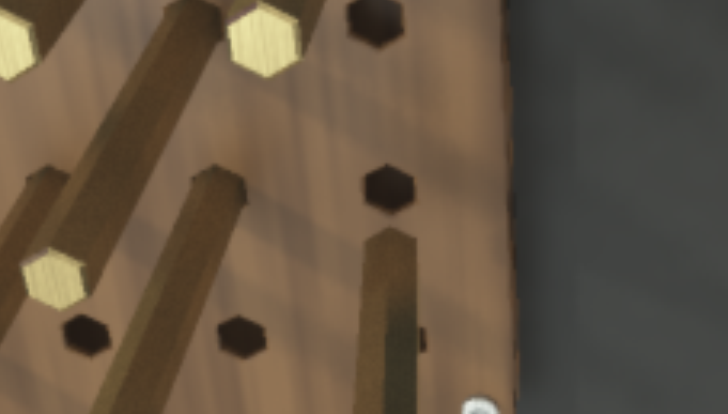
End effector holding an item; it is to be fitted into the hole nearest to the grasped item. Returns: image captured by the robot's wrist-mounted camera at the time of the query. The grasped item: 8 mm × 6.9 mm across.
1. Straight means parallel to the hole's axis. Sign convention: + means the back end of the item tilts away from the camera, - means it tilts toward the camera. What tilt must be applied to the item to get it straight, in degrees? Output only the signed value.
+8
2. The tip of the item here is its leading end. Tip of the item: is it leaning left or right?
Left.
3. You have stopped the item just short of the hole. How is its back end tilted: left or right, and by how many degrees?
Right, 5°
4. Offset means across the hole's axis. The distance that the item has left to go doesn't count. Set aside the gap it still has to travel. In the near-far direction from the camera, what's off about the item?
It's too near the camera.
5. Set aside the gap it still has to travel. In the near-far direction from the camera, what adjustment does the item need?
Move it farther from the camera.
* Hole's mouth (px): (389, 191)
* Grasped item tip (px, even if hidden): (391, 251)
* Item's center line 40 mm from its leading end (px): (386, 403)
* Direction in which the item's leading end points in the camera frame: [0.00, -0.47, 0.88]
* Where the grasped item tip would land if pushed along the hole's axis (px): (405, 187)
